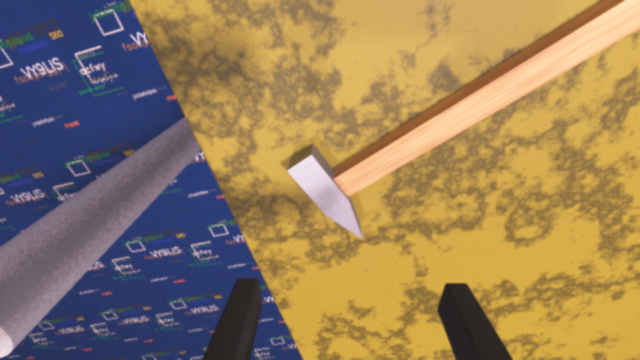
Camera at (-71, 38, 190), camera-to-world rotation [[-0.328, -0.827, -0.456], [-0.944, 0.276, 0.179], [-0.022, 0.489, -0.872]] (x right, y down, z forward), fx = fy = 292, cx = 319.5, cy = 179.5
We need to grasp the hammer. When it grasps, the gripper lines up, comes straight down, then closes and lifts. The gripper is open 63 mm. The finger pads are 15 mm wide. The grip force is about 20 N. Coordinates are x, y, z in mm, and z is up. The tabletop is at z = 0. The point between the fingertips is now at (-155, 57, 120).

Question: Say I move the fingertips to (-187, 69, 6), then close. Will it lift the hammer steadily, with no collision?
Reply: Yes.
